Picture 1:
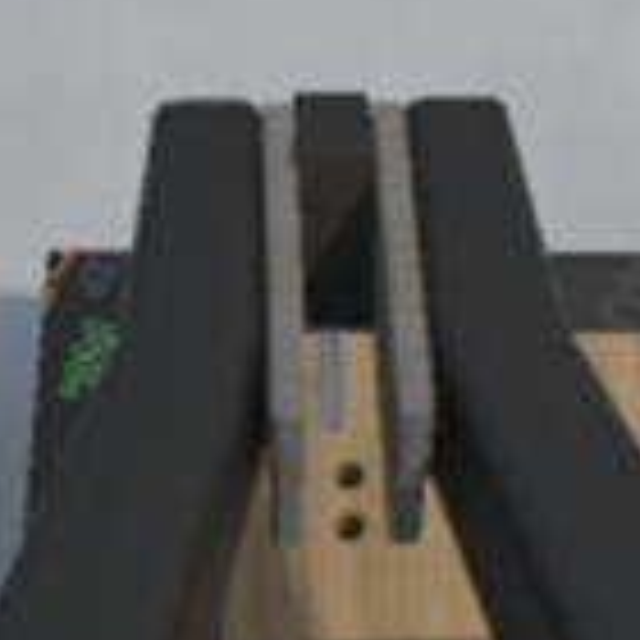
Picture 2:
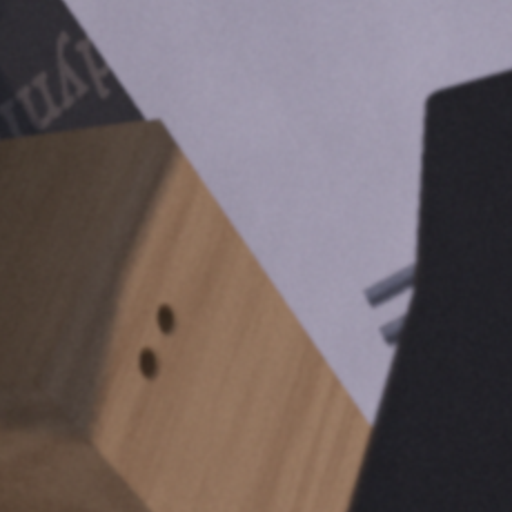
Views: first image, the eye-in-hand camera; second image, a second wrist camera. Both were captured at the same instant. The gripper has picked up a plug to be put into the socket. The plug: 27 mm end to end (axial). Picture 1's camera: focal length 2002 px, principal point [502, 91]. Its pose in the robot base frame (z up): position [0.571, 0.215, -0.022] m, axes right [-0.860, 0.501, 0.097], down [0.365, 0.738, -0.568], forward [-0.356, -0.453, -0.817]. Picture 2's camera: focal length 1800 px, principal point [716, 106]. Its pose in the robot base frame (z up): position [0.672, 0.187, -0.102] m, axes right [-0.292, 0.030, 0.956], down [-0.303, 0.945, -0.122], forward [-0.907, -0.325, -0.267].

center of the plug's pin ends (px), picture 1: [331, 409]
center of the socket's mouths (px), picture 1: [349, 499]
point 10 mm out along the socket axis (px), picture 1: [353, 454]
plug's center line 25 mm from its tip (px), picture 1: [333, 137]
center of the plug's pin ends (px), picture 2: [376, 318]
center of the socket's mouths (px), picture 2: [159, 339]
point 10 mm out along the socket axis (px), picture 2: [255, 330]
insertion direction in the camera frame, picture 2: [-0.96, 0.12, 0.27]
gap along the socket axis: 24 mm
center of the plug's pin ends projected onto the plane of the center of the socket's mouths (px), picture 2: [139, 342]
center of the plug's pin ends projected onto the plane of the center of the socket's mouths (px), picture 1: [324, 521]
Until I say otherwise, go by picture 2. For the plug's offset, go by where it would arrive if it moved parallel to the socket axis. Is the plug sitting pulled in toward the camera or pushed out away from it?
Pulled in toward the camera, 3 mm.
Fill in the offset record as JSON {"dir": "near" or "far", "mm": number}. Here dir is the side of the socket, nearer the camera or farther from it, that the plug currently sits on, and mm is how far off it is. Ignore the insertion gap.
{"dir": "near", "mm": 3}
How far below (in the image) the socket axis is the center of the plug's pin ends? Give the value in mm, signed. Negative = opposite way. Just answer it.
0
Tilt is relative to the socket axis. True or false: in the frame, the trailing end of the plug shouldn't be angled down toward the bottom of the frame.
False
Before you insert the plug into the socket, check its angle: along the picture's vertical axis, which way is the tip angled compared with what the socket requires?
Down
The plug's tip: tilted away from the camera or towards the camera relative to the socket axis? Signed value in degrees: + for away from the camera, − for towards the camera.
-20.9
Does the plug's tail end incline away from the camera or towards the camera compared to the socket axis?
away
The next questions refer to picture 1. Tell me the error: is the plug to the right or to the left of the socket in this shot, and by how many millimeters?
To the left, 2 millimeters
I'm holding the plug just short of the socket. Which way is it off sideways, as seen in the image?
Left.
